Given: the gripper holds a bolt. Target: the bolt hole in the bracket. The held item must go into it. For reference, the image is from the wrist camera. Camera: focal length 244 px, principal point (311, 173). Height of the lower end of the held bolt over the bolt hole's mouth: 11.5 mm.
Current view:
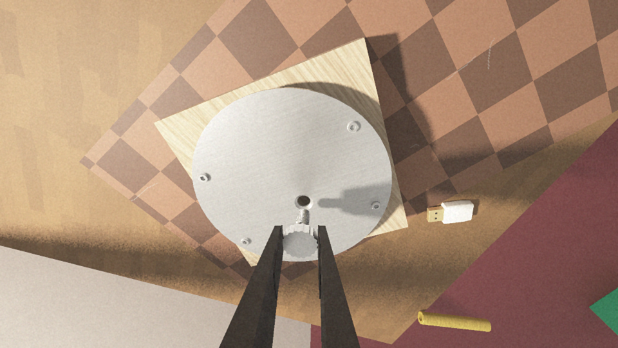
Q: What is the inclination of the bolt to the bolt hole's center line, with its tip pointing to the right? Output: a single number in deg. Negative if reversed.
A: 2
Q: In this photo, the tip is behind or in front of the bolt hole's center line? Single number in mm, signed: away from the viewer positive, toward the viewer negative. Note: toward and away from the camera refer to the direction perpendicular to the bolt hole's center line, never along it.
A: 0.2
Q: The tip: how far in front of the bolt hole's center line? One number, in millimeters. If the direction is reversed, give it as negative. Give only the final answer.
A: -0.2
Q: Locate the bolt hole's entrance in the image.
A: (303, 202)
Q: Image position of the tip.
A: (304, 213)
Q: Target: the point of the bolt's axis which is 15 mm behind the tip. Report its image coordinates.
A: (301, 229)
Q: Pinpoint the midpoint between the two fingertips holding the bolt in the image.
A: (300, 236)
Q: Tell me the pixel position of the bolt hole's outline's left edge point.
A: (297, 201)
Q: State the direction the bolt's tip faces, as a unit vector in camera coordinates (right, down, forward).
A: [0.06, -0.47, 0.88]
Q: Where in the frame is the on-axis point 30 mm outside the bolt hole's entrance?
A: (301, 233)
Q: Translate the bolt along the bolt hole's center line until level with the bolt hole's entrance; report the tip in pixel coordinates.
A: (304, 202)
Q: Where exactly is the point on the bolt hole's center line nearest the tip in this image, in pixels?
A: (302, 213)
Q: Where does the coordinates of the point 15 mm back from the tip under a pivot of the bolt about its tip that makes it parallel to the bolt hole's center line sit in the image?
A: (302, 229)
